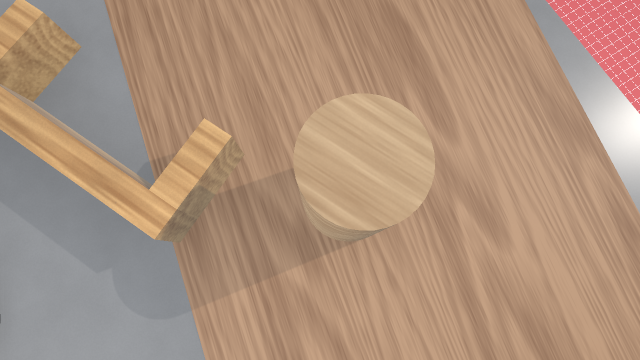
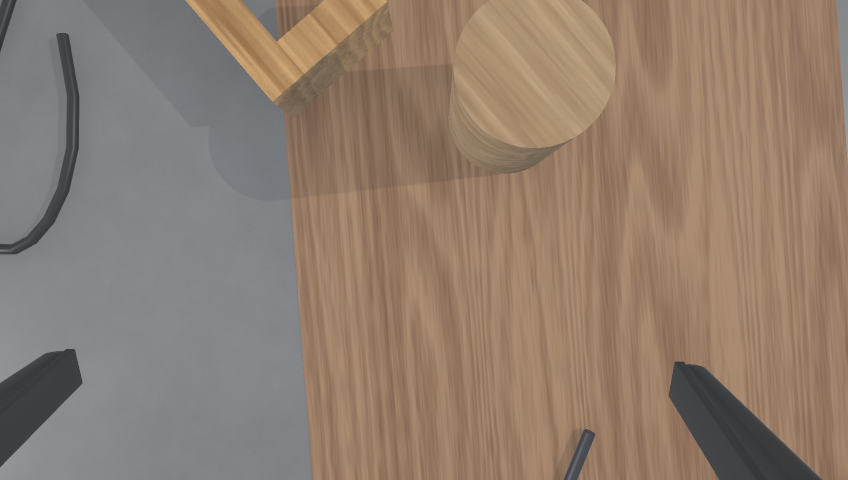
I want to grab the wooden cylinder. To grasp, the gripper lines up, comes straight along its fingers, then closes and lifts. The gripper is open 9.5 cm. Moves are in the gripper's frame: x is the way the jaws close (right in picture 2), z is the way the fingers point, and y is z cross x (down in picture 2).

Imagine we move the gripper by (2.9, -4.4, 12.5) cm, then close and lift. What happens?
It's held firmly, and lifts cleanly.

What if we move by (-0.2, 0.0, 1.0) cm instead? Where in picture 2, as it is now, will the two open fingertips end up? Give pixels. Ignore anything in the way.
(104, 333) and (640, 344)

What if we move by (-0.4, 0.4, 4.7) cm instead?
(180, 270) and (579, 277)

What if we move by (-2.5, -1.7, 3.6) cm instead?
(45, 198) and (500, 205)

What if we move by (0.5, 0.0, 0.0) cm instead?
(111, 366) and (703, 378)

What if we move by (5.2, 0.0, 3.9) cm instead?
(413, 273) and (846, 280)
